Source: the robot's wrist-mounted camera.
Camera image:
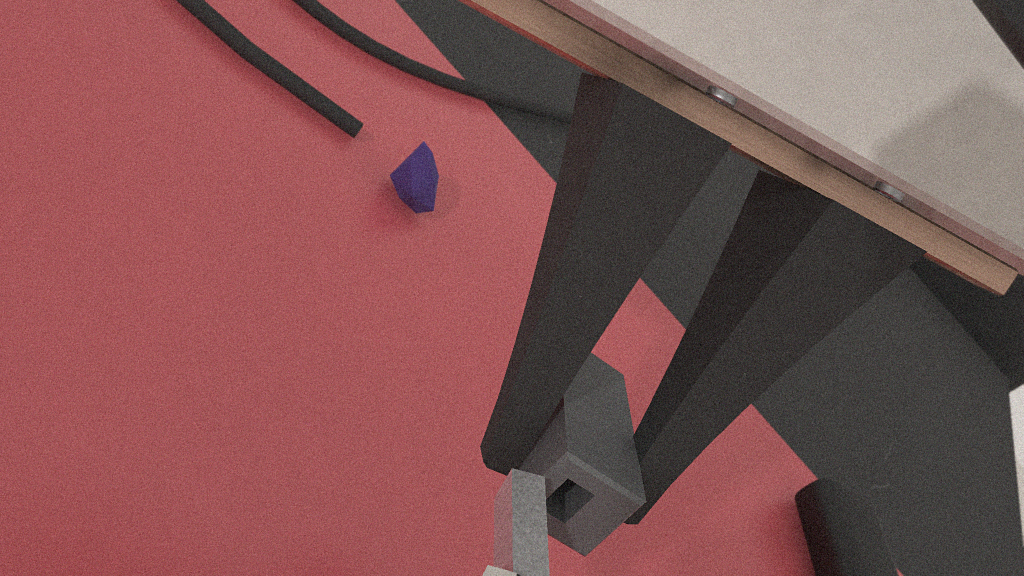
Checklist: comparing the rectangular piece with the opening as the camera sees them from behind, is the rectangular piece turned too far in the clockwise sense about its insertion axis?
No

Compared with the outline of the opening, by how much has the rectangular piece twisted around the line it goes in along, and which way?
Anticlockwise, 16.0°.

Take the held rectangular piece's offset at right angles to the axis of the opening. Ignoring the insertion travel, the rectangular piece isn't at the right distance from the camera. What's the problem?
It's too close to the camera.

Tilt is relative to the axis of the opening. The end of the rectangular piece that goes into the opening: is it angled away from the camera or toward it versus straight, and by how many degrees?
Toward the camera, 9.5°

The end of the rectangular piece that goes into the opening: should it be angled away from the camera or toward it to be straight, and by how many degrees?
Away from the camera, 9.5°

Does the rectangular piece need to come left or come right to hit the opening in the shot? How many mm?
Right, 8 mm

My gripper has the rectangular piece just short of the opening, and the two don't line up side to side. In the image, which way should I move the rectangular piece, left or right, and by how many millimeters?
Right, 8 mm

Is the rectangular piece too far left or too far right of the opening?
left
